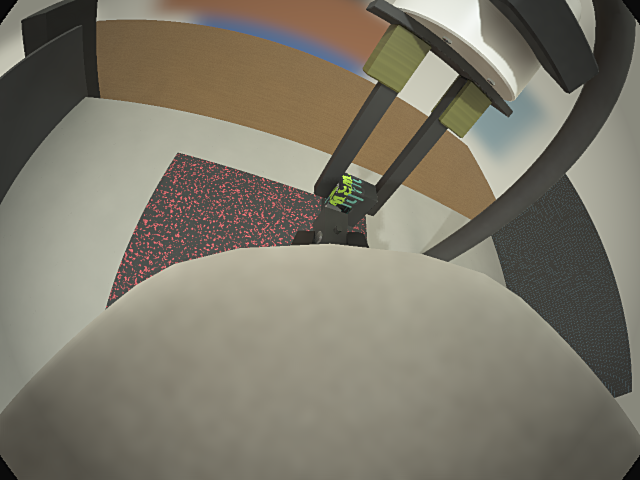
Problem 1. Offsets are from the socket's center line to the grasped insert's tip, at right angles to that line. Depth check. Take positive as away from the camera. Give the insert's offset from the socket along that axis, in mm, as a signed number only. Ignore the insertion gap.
-4.2
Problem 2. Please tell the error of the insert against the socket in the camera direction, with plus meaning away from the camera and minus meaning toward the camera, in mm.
-4.2 mm
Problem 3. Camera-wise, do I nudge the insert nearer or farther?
farther
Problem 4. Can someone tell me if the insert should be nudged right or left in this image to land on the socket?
It should be nudged right.
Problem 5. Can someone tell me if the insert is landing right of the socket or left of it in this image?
It's landing left of it.
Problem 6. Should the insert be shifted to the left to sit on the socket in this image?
No
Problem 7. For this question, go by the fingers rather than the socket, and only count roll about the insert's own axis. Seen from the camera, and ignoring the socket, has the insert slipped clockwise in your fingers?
Yes
